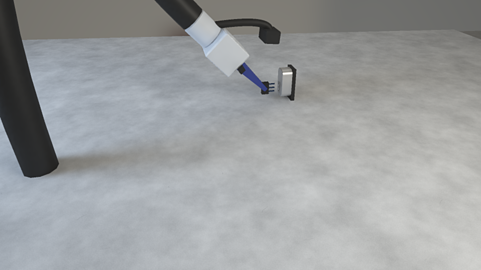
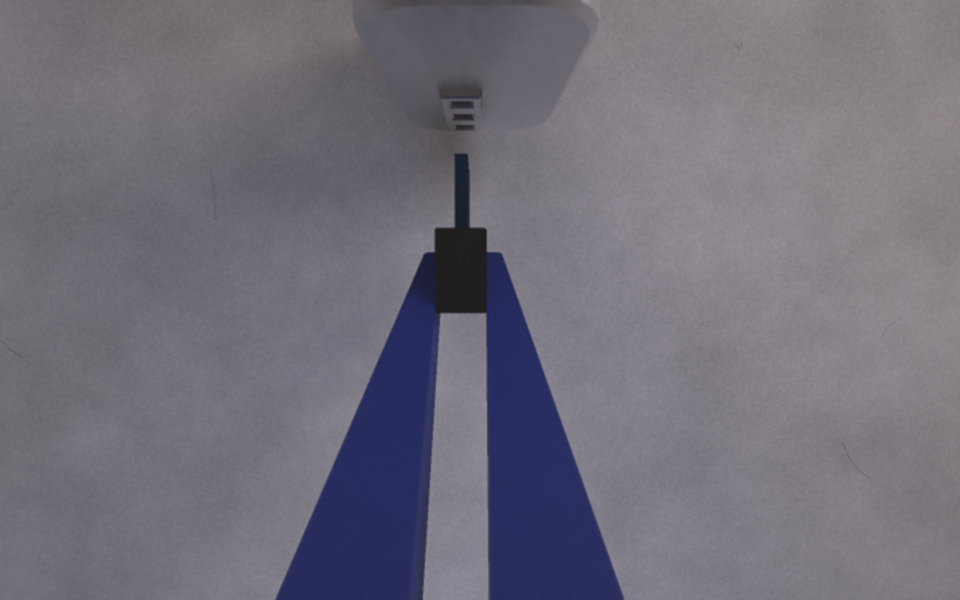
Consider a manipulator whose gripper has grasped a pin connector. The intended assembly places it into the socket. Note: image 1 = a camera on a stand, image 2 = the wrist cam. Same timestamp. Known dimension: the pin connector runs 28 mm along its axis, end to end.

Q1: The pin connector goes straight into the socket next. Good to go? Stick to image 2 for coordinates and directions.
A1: Yes. It's lined up and straight, so guide it straight in.
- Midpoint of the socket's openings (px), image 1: (278,86)
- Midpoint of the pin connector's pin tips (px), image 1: (274,87)
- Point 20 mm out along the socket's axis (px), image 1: (269,87)
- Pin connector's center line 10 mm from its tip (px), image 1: (269,87)
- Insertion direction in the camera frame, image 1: [0.98, -0.11, 0.16]
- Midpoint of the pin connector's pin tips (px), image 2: (462,163)
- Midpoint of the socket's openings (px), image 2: (462,117)
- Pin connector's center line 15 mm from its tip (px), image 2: (463,240)
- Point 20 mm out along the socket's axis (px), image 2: (463,221)
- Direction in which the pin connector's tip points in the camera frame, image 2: [0.00, -0.99, -0.10]
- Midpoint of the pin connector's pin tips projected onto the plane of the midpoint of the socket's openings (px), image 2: (462,116)
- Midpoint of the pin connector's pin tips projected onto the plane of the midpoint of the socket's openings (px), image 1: (278,86)
